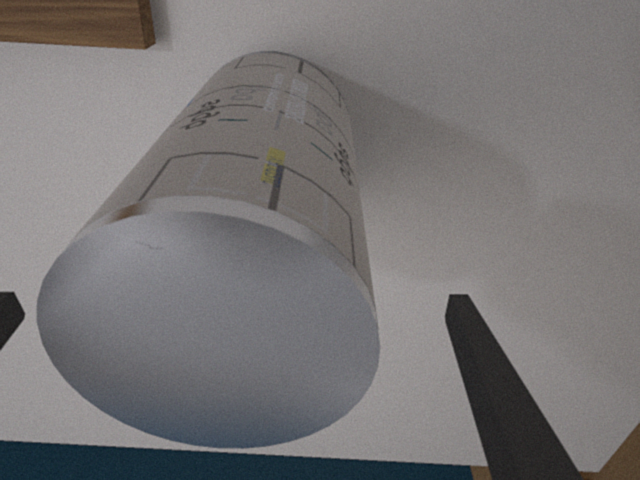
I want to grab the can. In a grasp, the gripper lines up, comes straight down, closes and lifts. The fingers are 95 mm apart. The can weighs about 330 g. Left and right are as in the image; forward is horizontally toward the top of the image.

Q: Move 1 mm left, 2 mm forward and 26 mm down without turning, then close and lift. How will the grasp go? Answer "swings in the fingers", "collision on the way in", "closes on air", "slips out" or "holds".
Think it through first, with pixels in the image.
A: Open fingertips: [70, 230] and [423, 231]
Their height above the table: 82 mm
Way in: clear.
The fingers overlap it by 40 mm from their tips.
Width at the pads: 65 mm
Once gripped, the pads press on it head-on.
Weight: about 330 g
Center of mass: [254, 203], 3 mm horizontally from the middle of where it's gripped
The pads can hold that.
Answer: holds

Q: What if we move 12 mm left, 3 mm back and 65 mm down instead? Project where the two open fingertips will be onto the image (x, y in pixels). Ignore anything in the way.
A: [95, 182] and [367, 183]

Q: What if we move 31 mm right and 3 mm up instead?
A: [156, 311] and [595, 314]

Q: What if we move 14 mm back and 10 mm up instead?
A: [19, 379] and [446, 382]
